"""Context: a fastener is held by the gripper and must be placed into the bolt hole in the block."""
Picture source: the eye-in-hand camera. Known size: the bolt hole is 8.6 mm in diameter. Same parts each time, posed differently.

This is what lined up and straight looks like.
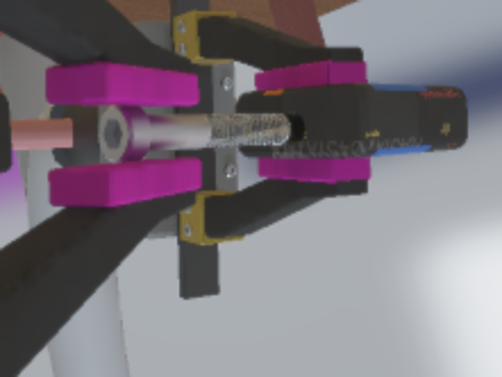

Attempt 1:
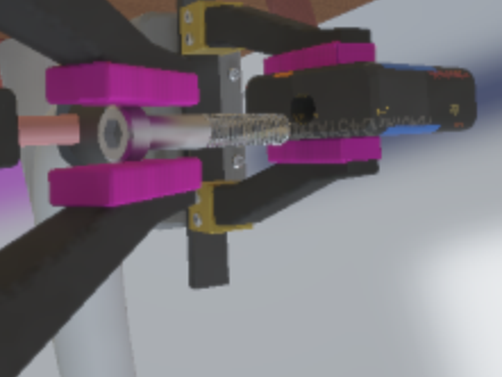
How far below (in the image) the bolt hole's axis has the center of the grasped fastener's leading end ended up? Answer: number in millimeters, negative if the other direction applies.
5.0

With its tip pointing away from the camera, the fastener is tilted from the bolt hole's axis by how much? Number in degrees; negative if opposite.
0

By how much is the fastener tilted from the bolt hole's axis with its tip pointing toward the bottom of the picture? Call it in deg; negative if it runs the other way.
0
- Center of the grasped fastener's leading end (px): (279, 128)

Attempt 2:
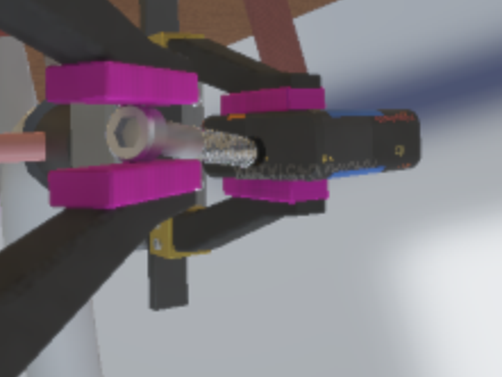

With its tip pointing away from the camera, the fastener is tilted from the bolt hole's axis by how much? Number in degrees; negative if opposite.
16

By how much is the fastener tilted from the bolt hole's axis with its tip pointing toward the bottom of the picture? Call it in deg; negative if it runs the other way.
6
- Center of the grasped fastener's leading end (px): (244, 152)

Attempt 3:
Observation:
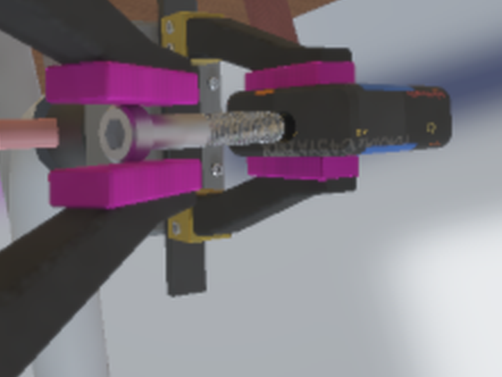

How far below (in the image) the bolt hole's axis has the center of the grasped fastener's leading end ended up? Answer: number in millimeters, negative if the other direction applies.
-0.1

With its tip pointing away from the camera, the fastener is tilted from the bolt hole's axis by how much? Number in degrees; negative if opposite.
1

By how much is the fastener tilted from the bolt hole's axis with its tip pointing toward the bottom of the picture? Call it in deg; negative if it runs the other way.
-1
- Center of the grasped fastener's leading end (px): (273, 126)

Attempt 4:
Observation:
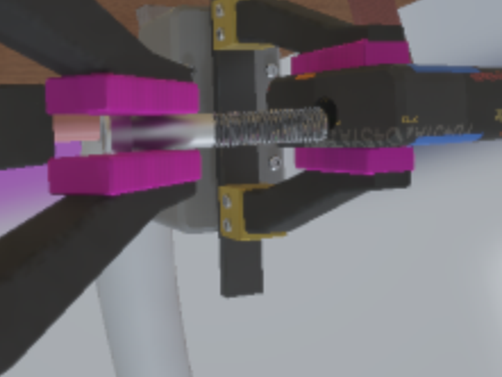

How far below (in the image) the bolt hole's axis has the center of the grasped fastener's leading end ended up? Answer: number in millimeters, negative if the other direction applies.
2.3

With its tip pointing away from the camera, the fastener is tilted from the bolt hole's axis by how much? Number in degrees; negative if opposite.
-20

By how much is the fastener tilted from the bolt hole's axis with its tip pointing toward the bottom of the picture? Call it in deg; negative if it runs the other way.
-1
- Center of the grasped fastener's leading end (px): (321, 124)

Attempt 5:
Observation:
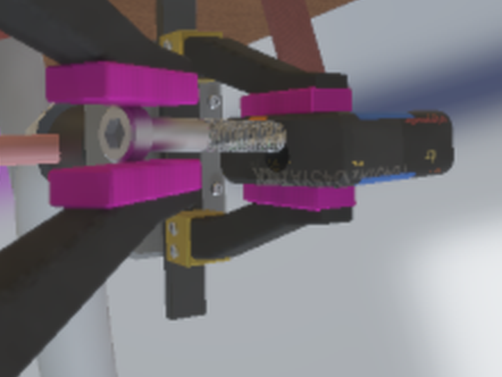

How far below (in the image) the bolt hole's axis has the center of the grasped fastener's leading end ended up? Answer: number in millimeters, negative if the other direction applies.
-4.9

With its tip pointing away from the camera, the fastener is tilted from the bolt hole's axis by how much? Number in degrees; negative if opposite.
2

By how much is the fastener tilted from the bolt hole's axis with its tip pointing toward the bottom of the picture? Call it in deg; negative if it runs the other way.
2
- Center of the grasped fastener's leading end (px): (275, 136)

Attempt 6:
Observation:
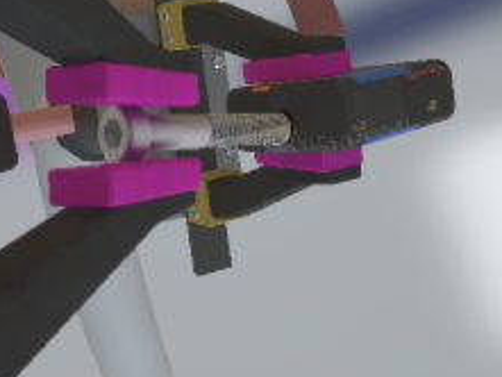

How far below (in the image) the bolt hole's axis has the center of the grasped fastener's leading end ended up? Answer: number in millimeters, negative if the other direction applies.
1.1

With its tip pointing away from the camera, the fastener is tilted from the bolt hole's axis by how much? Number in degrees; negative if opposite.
2

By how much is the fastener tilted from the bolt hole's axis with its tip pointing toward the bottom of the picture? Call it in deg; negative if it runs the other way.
8
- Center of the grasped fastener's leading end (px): (279, 128)

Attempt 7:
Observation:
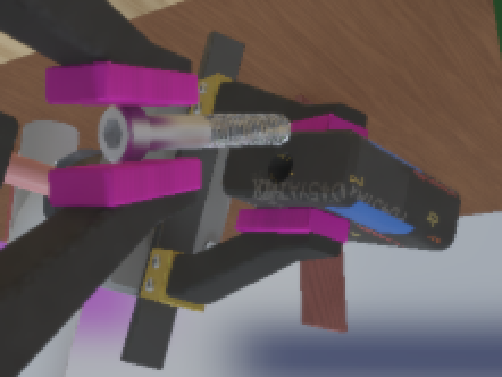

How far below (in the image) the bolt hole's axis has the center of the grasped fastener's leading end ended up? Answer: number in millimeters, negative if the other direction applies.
-9.0

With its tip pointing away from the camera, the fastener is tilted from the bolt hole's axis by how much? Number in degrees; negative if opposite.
9

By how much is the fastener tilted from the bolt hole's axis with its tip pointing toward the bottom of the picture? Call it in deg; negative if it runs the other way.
-20
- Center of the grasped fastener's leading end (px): (279, 128)
